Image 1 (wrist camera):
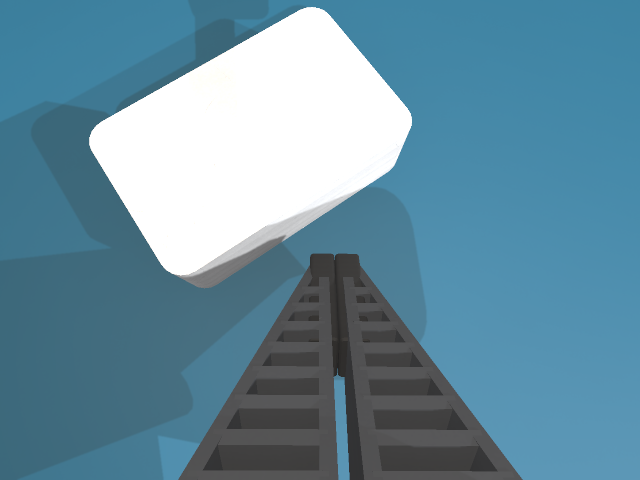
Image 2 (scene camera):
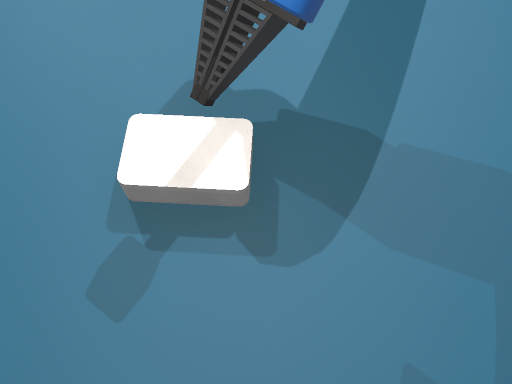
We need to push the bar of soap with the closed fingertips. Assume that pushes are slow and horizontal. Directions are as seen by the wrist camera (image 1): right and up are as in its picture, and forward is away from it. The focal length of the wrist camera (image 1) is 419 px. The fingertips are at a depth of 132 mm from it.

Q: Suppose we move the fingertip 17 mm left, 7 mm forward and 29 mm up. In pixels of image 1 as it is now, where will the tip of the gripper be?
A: [281, 182]

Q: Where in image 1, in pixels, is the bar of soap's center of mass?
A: [257, 148]

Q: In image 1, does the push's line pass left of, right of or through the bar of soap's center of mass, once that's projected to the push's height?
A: Through it

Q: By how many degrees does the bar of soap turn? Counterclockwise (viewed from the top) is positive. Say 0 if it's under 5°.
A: 0
